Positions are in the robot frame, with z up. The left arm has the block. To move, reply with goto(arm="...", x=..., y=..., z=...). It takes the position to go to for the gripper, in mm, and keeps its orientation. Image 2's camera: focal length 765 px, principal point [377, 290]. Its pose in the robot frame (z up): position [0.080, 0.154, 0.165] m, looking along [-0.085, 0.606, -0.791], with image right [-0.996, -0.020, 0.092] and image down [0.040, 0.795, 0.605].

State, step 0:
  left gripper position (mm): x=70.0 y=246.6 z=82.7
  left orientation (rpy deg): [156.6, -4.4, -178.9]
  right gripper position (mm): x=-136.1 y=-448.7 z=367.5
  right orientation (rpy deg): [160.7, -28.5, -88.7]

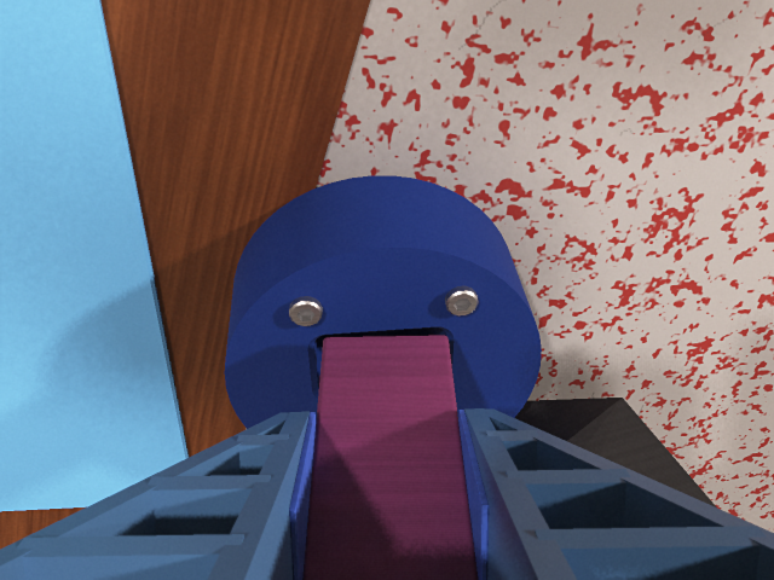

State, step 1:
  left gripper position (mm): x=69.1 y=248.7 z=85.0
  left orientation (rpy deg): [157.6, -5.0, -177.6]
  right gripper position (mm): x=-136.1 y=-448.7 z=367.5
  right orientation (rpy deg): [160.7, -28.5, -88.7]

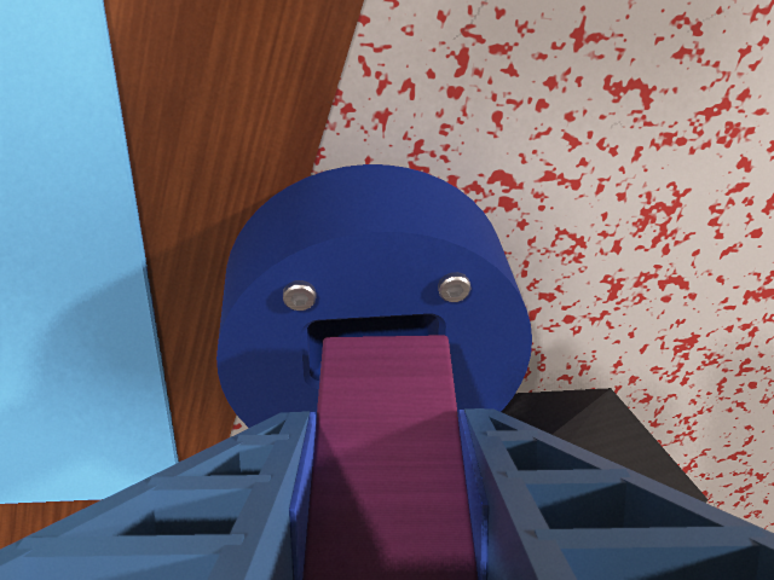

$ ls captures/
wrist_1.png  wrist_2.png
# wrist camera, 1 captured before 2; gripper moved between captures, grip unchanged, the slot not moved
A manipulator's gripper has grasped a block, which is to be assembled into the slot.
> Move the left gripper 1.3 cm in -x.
goto(arm="left", x=56.1, y=248.7, z=85.0)
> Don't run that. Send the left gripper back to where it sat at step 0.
goto(arm="left", x=70.0, y=246.6, z=82.7)
